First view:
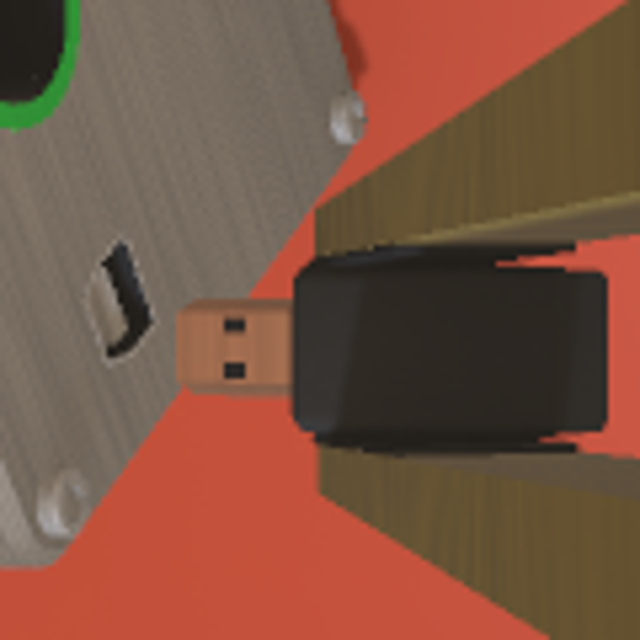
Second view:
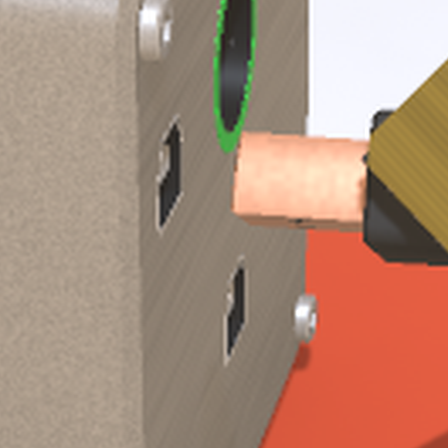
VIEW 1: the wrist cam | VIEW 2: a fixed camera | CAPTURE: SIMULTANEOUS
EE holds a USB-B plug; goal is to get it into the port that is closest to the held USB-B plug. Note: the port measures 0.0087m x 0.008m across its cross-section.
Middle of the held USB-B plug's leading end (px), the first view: x=197, y=346
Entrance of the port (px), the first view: x=118, y=304
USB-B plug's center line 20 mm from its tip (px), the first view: x=414, y=349
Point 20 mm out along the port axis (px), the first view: x=331, y=298
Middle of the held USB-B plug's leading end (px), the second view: x=242, y=178
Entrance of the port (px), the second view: x=170, y=171
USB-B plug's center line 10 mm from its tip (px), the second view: x=354, y=185
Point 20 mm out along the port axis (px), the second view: x=391, y=192
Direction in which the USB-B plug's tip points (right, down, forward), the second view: [-0.99, -0.08, 0.12]
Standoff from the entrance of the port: 7.3 mm
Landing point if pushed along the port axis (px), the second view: x=161, y=170
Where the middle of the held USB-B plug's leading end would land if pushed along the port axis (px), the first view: x=122, y=348
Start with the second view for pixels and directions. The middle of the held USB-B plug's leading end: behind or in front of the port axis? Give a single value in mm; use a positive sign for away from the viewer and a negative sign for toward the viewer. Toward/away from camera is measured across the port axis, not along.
-3.7
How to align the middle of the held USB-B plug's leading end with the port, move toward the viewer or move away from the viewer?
Away
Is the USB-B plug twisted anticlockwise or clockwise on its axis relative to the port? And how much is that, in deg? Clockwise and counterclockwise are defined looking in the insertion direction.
34 degrees clockwise
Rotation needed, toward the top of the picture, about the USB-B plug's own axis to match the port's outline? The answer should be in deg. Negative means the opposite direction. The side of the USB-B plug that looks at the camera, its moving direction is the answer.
-34
